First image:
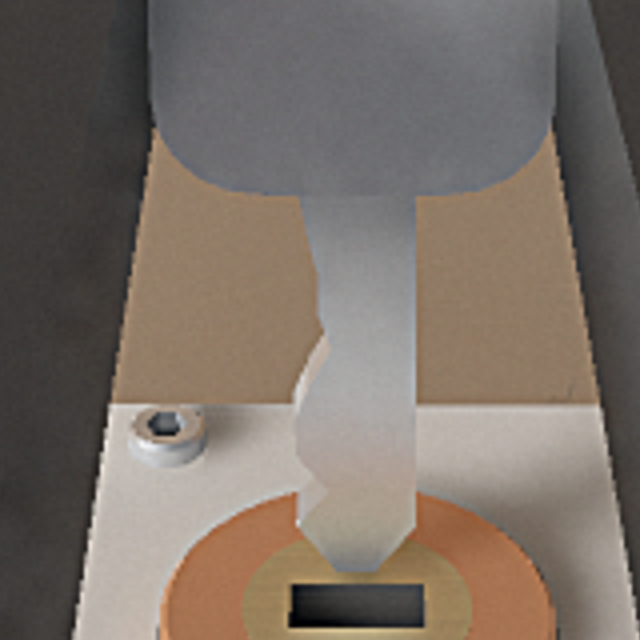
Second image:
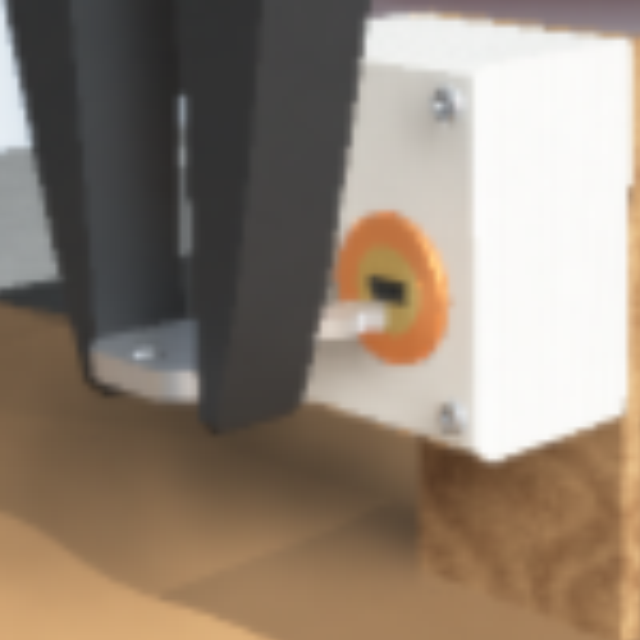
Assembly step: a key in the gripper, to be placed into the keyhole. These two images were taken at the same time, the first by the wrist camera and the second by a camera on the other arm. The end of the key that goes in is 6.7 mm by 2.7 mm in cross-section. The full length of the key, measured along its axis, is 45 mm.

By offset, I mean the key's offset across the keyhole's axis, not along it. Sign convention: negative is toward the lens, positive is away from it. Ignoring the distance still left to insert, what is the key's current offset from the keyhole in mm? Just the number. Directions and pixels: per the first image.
2.8
